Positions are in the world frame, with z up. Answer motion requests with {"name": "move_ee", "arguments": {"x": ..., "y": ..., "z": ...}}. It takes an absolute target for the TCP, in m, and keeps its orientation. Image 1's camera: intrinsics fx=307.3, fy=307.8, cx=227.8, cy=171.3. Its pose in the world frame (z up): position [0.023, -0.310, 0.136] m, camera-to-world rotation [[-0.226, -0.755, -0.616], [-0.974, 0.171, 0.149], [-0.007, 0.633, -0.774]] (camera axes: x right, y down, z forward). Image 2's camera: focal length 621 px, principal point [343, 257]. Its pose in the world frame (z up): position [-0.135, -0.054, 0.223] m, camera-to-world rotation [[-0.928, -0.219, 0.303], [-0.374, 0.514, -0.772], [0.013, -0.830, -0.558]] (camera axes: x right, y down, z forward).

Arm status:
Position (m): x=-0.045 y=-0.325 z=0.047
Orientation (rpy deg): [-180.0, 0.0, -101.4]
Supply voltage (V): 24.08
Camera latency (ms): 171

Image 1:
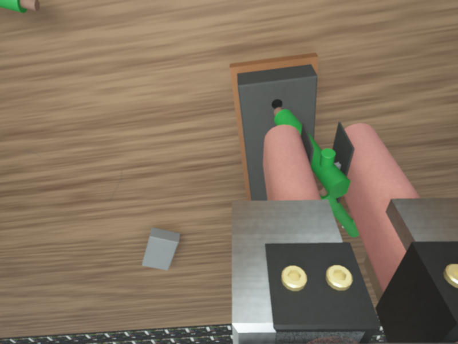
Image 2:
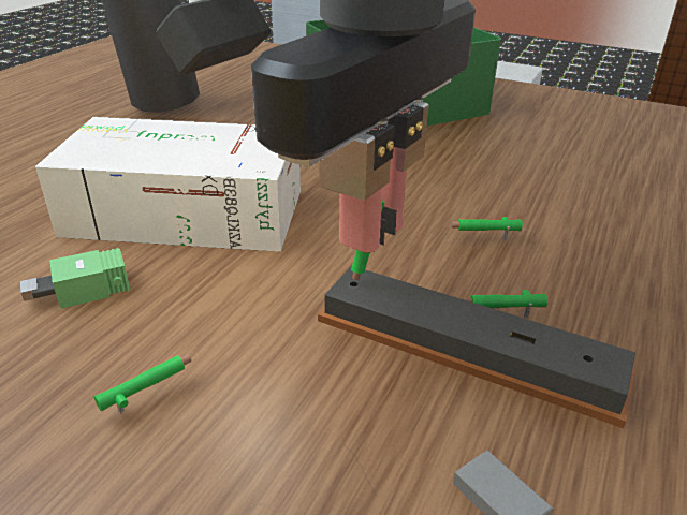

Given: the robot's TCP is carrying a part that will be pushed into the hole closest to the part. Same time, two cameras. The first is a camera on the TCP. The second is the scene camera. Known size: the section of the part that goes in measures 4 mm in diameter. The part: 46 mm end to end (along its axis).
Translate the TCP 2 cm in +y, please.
{"name": "move_ee", "arguments": {"x": -0.045, "y": -0.305, "z": 0.047}}

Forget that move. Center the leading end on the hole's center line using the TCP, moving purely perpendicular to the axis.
{"name": "move_ee", "arguments": {"x": -0.044, "y": -0.325, "z": 0.047}}
